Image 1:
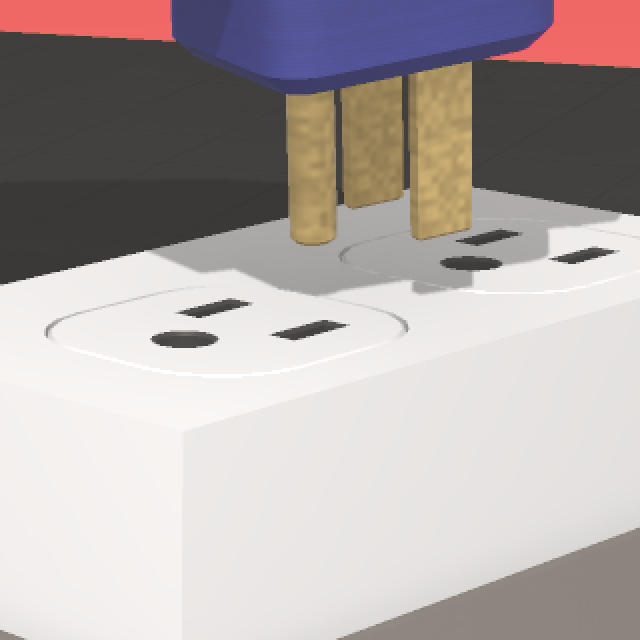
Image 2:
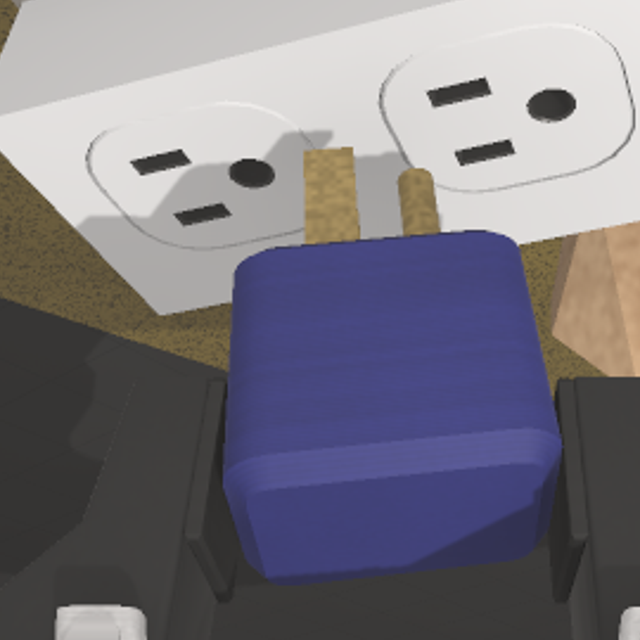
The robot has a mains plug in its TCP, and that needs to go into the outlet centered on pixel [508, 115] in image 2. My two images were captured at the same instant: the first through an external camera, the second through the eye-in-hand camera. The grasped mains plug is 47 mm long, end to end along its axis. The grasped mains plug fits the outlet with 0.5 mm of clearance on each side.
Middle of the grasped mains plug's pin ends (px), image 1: (363,228)
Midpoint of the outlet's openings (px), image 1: (226,328)
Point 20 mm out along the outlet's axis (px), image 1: (227,128)
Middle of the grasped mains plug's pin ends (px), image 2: (371,181)
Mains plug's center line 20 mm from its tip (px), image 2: (381,304)
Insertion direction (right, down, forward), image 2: [-0.02, -0.72, 0.70]
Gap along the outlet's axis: 7 mm
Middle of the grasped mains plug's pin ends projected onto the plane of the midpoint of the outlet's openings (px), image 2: (372,141)
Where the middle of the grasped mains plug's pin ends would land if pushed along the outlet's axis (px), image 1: (362,295)
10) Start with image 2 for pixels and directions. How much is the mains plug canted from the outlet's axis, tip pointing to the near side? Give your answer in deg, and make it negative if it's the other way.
-3.6
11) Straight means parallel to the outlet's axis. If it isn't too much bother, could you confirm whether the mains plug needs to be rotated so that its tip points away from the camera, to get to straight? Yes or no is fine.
No
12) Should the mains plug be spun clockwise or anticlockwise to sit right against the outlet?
anticlockwise
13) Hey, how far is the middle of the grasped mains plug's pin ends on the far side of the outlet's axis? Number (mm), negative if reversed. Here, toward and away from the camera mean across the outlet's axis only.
4
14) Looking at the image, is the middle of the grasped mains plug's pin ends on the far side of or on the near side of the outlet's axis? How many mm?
4 mm to the far side
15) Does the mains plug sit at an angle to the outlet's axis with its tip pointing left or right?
Left
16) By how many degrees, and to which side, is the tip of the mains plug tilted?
5.2° to the left
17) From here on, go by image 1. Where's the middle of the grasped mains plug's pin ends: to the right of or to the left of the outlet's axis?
Right
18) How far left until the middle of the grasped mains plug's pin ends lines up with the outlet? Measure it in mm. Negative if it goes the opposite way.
14
